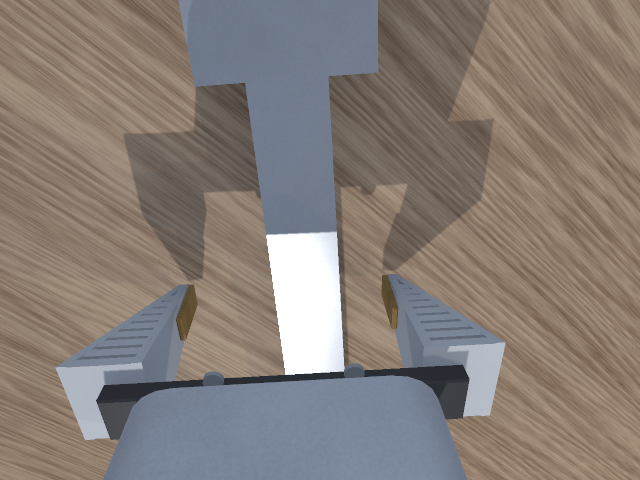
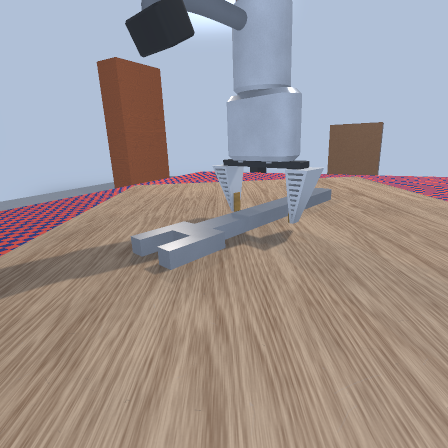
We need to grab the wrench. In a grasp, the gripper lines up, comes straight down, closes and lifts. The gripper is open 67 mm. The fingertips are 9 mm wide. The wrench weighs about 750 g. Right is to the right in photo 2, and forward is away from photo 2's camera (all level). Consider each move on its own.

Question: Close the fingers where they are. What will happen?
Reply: It's held firmly, and lifts cleanly.

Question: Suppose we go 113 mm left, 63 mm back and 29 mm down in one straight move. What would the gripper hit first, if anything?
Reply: The table

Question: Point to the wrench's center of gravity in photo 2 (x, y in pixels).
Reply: (256, 216)

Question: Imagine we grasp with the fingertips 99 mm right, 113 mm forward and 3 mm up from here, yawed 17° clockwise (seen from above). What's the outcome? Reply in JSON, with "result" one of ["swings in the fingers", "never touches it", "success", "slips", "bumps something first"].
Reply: {"result": "slips"}

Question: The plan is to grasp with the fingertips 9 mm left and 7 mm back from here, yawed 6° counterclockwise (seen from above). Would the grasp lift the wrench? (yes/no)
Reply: yes

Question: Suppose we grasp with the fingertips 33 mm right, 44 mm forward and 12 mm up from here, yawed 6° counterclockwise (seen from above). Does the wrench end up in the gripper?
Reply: No
